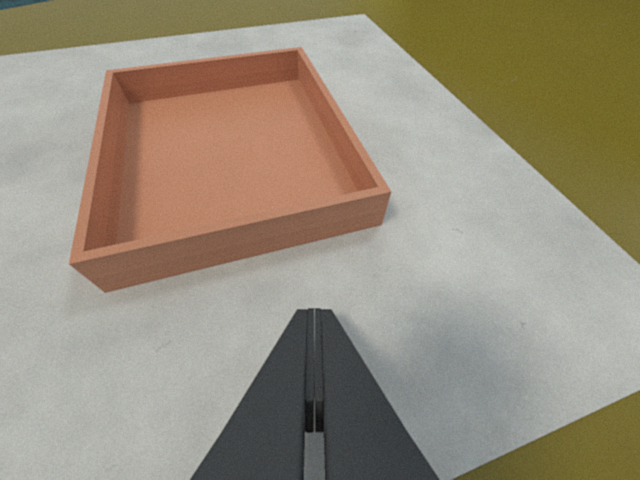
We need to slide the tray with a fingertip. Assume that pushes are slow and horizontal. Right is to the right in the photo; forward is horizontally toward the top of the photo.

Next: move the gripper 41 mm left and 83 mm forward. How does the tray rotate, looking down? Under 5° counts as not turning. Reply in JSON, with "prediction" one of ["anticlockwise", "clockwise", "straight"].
{"prediction": "straight"}

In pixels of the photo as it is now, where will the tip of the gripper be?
[234, 159]
